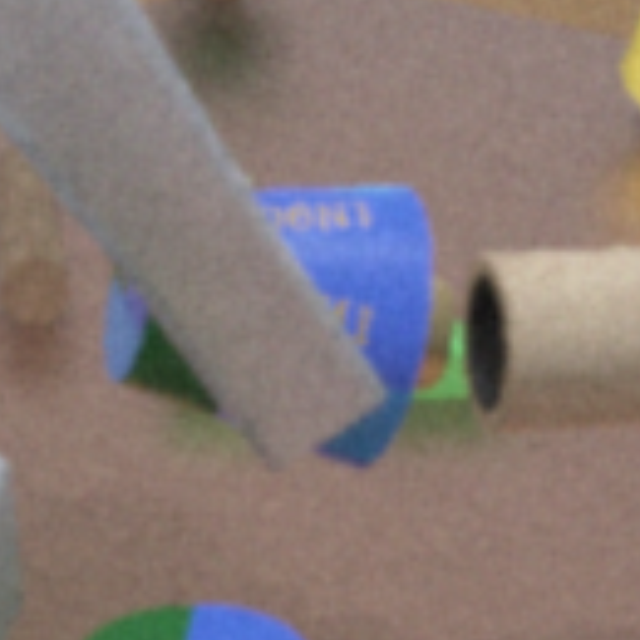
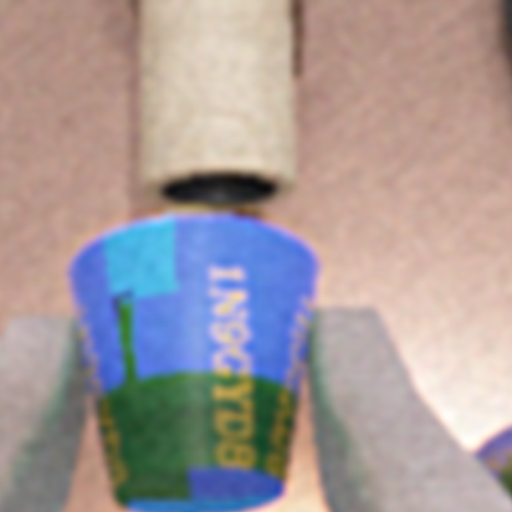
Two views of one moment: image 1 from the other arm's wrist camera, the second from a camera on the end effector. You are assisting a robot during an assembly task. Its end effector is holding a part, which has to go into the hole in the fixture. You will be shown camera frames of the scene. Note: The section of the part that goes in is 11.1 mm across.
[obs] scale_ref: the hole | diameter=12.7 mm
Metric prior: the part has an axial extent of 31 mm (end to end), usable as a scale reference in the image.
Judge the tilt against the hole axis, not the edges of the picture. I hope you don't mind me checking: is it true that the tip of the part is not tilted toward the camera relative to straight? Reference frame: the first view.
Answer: Yes

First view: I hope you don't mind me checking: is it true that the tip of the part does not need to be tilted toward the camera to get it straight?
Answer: No

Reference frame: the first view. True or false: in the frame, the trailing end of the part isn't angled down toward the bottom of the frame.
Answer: True

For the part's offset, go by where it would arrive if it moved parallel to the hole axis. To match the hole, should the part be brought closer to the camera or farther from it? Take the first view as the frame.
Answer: Closer

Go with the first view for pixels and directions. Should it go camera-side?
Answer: Yes.

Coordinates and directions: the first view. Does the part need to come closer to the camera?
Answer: Yes.

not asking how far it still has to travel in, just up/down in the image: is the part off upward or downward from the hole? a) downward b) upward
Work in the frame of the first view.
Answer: b

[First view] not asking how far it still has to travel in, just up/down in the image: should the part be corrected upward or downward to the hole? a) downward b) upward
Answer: a
